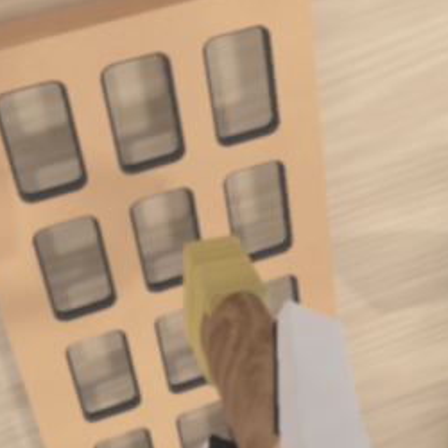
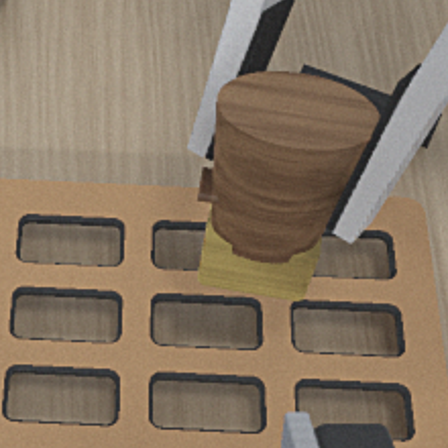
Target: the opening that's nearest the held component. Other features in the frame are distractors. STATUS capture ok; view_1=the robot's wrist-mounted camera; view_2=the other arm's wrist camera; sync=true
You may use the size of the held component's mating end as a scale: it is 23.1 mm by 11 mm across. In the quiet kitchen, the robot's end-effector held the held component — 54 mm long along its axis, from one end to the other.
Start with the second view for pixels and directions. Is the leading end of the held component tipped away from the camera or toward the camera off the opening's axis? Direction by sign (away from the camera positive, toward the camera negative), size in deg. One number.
0
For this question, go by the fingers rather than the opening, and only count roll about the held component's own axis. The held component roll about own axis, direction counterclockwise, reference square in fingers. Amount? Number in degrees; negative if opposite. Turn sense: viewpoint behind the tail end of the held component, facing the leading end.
+26
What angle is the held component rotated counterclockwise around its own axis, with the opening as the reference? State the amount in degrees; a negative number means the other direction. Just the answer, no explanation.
-8
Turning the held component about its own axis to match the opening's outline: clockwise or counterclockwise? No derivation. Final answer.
Counterclockwise
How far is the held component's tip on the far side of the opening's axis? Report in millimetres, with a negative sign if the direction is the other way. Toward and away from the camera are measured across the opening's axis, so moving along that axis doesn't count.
-0.4
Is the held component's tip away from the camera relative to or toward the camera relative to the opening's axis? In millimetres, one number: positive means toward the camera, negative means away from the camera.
+0.4
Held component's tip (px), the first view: (209, 282)
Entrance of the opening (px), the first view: (169, 241)
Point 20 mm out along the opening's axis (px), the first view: (196, 296)
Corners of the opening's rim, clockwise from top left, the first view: (132, 205), (188, 189), (203, 275), (151, 291)
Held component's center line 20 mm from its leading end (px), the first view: (241, 346)
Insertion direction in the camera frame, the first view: [-0.35, -0.55, 0.76]
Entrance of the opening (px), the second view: (206, 321)
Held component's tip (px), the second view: (252, 273)
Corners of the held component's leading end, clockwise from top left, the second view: (205, 244), (305, 261), (300, 302), (198, 284)
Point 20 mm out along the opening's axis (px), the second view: (216, 276)
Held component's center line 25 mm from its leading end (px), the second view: (271, 205)
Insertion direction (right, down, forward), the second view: [-0.01, 0.51, 0.86]
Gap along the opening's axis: 25.3 mm
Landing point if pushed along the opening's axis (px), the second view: (236, 330)
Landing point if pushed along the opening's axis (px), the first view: (173, 213)
